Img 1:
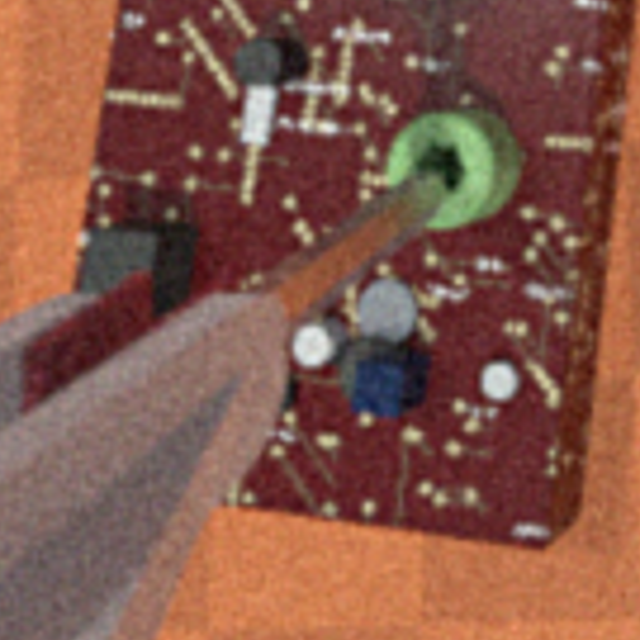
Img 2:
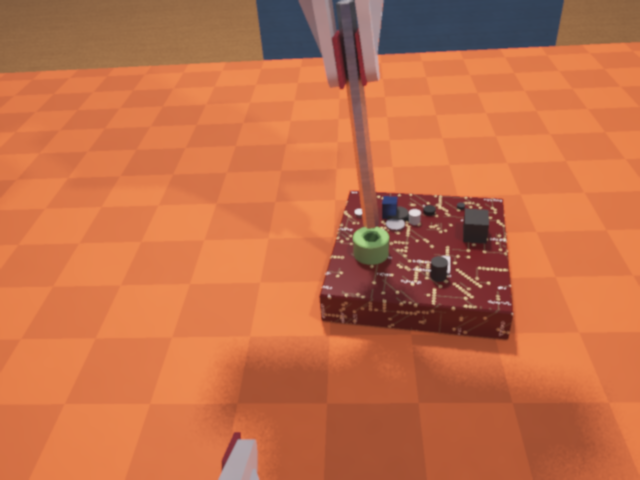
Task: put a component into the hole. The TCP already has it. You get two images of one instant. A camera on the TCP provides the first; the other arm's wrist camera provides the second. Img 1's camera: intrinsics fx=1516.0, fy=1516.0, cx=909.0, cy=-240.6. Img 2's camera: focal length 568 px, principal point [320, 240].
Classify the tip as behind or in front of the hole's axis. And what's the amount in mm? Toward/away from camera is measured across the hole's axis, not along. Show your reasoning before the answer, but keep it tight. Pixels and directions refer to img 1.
Img 1: tip at [424, 193], hole at [438, 170]
Img 2: tip at [371, 225], hole at [370, 236]
Let g be the gap along the axis, d the offset away from img 1's camera, and s the offset downward in img 1
s ≈ 2.0 mm
In img 1 it looks 1.8 mm out along the axis: 0.42 g + 0.91 d - 0.01 s = 1.8
In img 2 it looks 3.6 mm out along the axis: 0.79 g + 0.12 d + 0.6 s = 3.6
Solving: g = 2.9 mm, d = 0.6 mm
=> Behind, 0.6 mm
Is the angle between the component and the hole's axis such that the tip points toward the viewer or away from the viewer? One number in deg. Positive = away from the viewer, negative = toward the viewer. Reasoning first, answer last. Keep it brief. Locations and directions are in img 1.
Tip at [424, 193]
30 mm back along its center line: [306, 284]
If it were straight, that would be at [274, 234]
The difference has a component of 20.2 px toward the viewer
At about 10.84 px/mm, that's 20.2 / 10.84 = 1.9 mm
Its tail end leans asin(1.9 / 30) = 4° that way, so its tip points away from the viewer
=> 4
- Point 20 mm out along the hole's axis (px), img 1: [349, 192]
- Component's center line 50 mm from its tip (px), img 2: [354, 81]
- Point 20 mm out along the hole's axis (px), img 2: [370, 187]
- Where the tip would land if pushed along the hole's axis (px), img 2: [371, 232]
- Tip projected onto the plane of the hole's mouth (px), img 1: [436, 190]
